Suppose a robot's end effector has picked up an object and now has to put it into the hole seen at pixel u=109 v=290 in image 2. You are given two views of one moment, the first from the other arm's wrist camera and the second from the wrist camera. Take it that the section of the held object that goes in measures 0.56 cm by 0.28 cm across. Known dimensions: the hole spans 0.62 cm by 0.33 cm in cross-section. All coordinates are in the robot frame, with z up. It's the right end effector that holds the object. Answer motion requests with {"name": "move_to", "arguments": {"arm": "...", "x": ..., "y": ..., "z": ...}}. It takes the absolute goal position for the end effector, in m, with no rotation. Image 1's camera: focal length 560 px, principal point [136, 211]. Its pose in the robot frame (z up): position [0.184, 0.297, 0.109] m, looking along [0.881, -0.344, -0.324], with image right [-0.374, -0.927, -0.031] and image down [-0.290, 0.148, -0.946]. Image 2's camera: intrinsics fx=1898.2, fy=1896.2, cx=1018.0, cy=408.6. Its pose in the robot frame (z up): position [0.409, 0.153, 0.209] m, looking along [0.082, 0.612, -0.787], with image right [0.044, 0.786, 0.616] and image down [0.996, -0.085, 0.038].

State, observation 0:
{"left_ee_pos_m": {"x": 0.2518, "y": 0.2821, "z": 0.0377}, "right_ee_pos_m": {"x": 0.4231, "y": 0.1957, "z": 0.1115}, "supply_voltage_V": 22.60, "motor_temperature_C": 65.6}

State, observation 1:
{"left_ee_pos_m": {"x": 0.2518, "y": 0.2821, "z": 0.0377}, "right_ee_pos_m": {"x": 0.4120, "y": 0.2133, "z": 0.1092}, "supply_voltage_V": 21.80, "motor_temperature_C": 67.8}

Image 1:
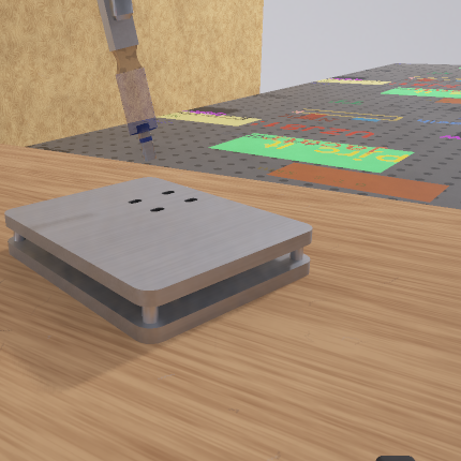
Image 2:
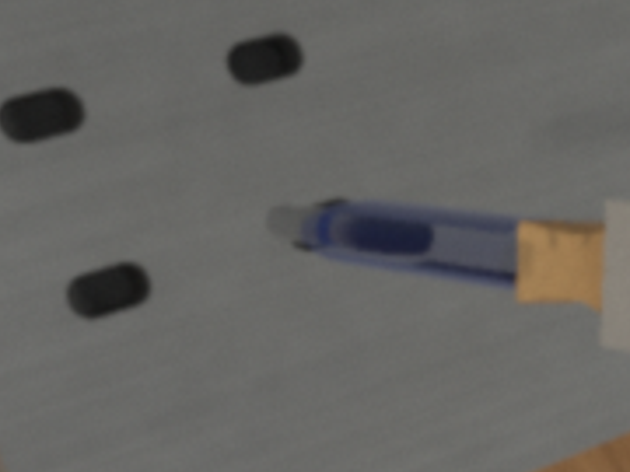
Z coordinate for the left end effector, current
0.0377

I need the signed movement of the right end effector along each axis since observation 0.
{"x": -0.0111, "y": 0.0176, "z": -0.0023}

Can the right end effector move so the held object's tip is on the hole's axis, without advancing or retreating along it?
{"name": "move_to", "arguments": {"arm": "right", "x": 0.4169, "y": 0.2028, "z": 0.1092}}
